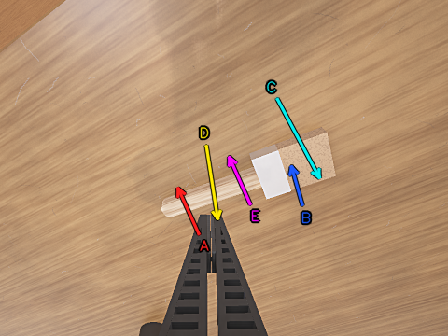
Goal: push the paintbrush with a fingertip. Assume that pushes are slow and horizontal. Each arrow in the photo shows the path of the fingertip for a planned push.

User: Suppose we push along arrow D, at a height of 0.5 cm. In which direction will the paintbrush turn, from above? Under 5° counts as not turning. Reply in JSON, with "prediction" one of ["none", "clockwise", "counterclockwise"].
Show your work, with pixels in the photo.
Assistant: The push goes from (206, 145) to (217, 218).
In the photo, it goes mostly down.
The center of mass is at (259, 176).
The push's line passes left of the center of mass.
Pushing down, left of the center of mass, turns it counterclockwise.
Answer: {"prediction": "counterclockwise"}
